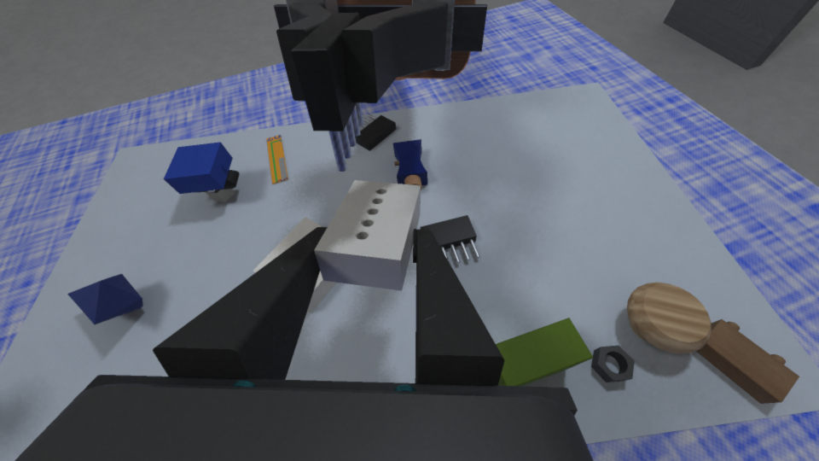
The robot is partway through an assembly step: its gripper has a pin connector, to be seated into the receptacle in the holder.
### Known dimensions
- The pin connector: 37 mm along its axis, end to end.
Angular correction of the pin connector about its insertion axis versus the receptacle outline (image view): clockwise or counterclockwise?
clockwise

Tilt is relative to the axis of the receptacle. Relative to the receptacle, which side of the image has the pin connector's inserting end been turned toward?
Right

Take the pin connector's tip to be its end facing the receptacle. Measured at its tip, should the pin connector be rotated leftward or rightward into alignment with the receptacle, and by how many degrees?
Leftward, 2°

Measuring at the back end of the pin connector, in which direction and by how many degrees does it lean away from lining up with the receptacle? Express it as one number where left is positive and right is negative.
+2°

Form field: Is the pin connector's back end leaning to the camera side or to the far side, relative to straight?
The back end leans 4° to the camera side.

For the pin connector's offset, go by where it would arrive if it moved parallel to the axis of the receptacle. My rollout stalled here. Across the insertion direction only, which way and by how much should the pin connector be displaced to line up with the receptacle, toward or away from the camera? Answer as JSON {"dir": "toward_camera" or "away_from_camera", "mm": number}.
{"dir": "toward_camera", "mm": 1.5}

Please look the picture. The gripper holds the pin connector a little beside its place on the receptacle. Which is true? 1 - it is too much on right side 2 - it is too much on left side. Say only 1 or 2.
2

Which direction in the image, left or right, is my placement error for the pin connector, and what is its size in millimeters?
Left, 4.8 mm

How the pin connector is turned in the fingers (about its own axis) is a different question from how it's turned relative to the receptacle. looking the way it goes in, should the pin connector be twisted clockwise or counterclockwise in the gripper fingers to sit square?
clockwise

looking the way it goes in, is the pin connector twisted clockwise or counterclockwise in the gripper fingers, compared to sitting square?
counterclockwise
